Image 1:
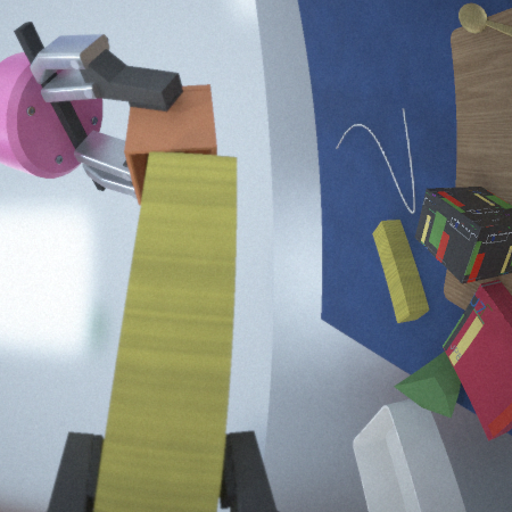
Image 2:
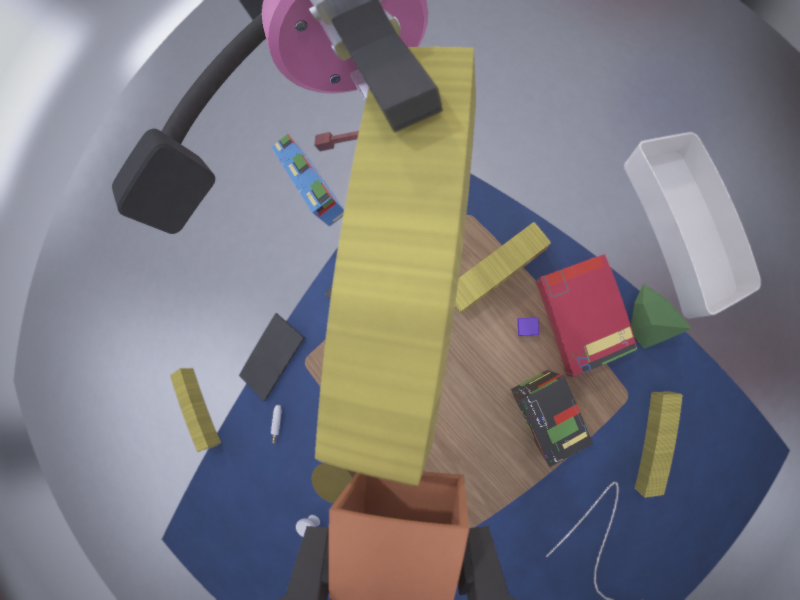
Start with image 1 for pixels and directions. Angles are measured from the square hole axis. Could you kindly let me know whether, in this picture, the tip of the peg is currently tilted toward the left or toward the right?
The tip is tilted toward the right.
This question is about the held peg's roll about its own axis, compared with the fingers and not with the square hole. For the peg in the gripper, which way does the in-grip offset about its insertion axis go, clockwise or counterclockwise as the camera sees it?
counterclockwise
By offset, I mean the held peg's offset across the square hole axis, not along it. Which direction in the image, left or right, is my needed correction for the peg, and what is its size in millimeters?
Left, 7 mm
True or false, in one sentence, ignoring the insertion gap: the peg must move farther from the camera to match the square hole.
True, it must move farther from the camera.
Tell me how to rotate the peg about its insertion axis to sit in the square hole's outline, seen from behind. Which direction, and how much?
Counterclockwise, 4 degrees
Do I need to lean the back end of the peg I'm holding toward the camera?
Yes.
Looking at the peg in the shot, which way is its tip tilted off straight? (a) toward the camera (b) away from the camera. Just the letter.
a
